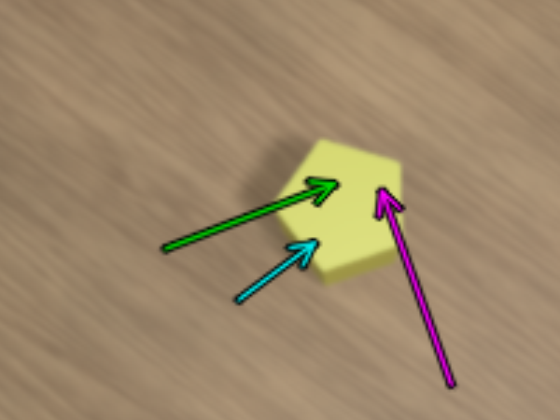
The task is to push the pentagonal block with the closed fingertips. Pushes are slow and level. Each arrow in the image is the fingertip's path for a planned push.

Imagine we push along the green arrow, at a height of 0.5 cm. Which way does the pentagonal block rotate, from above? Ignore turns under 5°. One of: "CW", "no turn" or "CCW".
CW
